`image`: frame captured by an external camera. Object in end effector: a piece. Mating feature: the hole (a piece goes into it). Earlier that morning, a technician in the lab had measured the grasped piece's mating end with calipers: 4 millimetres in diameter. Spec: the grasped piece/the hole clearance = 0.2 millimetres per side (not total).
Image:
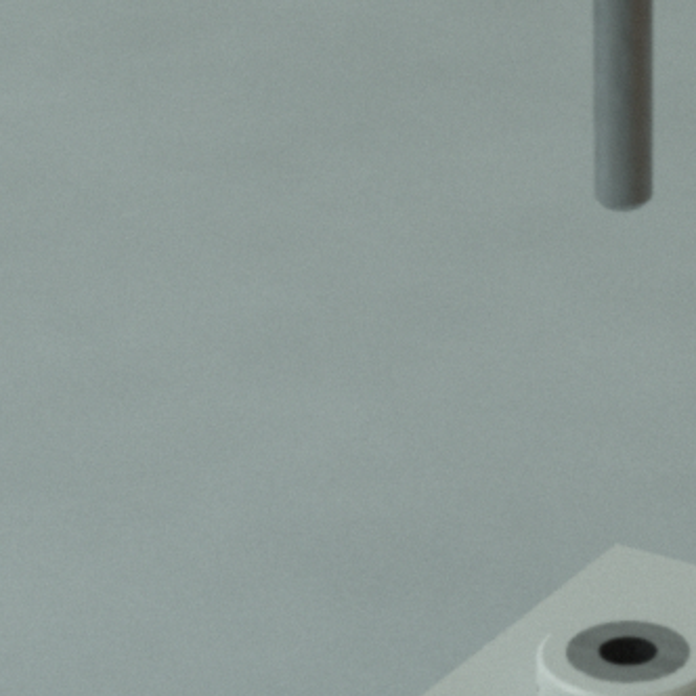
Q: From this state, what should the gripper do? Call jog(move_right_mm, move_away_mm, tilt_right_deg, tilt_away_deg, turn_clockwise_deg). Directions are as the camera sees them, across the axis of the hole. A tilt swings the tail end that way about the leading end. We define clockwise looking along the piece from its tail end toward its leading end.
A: jog(0.0, 0.0, 0, 0, 0)
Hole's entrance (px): [627, 651]
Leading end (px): [623, 204]
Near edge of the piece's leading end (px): [623, 211]
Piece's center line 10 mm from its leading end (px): [623, 63]
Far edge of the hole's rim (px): [627, 636]
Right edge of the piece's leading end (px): [643, 204]
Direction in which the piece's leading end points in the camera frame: [0.01, 0.89, 0.45]
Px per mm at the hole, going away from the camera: 6.7
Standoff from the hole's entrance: 35.4 mm
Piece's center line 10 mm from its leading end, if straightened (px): [621, 63]
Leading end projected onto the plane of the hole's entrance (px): [628, 651]
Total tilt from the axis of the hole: 1°
